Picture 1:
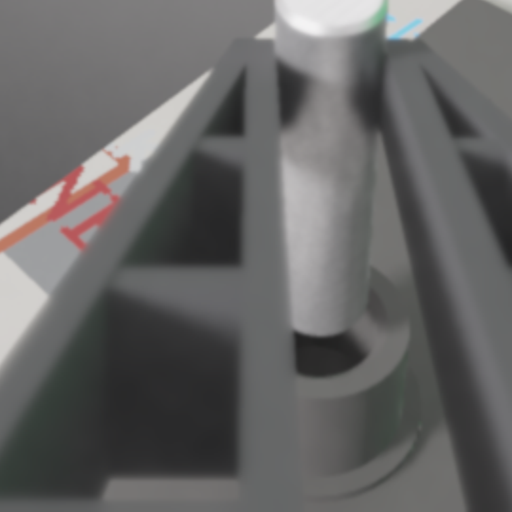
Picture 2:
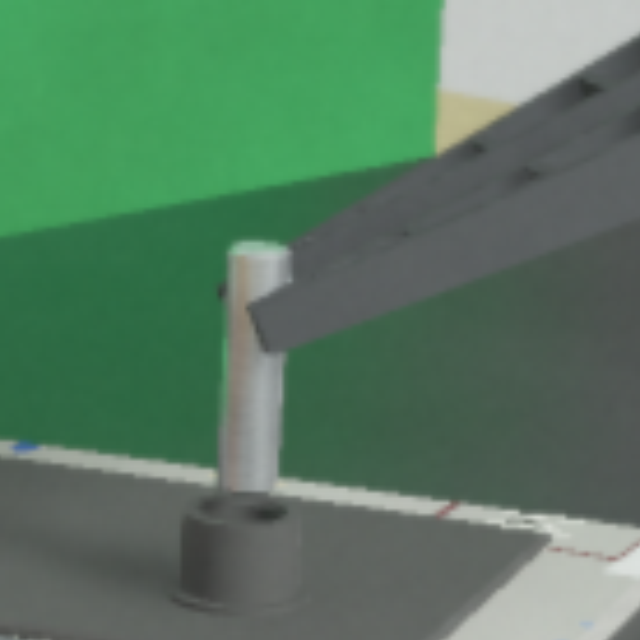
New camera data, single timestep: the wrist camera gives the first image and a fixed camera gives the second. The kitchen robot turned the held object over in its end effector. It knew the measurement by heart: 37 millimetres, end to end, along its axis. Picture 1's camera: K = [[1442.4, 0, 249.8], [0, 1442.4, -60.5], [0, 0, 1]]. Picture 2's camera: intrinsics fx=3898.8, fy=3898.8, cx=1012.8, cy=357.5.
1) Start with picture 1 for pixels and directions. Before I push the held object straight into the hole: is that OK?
Yes. It's lined up and straight, so guide it straight in.
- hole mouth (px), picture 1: (318, 320)
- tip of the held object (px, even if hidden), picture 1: (319, 300)
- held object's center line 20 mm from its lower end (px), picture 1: (325, 149)
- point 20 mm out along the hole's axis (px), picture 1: (324, 174)
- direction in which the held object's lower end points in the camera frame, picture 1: [0.00, 0.80, 0.59]
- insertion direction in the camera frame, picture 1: [0.00, 0.81, 0.59]
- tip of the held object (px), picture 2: (246, 487)
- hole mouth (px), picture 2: (242, 510)
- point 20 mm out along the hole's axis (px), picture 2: (249, 382)
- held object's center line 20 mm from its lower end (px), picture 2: (253, 359)
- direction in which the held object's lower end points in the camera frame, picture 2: [-0.10, 0.97, 0.23]
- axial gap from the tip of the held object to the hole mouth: 3.5 mm
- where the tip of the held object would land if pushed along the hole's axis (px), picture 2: (245, 509)
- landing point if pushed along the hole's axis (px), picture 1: (318, 324)
